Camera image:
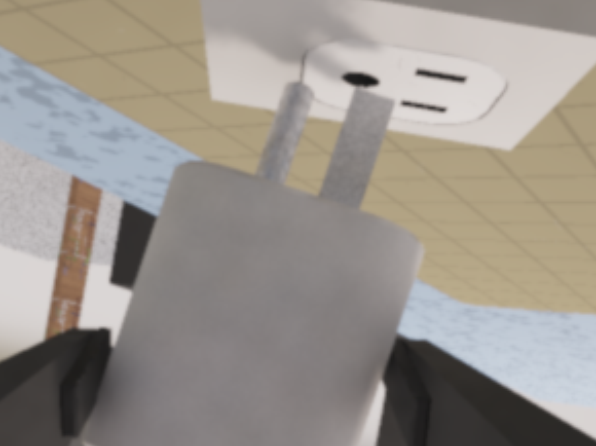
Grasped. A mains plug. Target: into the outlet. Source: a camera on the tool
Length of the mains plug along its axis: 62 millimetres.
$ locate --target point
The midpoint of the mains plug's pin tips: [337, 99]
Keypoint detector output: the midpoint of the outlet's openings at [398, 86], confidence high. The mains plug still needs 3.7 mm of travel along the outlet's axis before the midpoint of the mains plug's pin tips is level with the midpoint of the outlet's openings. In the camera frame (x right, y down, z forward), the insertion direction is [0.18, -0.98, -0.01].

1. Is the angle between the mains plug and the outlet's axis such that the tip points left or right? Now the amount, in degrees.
Right, 9°
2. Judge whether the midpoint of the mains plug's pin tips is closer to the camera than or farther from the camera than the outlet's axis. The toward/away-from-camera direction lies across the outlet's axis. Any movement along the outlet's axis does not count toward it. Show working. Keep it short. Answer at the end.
Tip at [337, 99], outlet at [398, 86]
Gap along the axis ≈ 3.7 mm
Pushed straight in, it lands at [341, 74]
Its miss has a component of 3.5 px closer to the camera
Scale that way ≈ 2.6 px/mm
Offset = 3.5 / 2.6 = 1.3 mm
=> Closer
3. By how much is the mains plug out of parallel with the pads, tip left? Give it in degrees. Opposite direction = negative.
-17
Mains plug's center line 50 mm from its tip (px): [231, 410]
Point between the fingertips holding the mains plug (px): [247, 354]
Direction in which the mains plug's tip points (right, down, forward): [0.32, -0.95, 0.00]
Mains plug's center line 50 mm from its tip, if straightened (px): [279, 423]
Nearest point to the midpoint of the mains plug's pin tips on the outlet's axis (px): [394, 110]
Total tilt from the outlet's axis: 9°
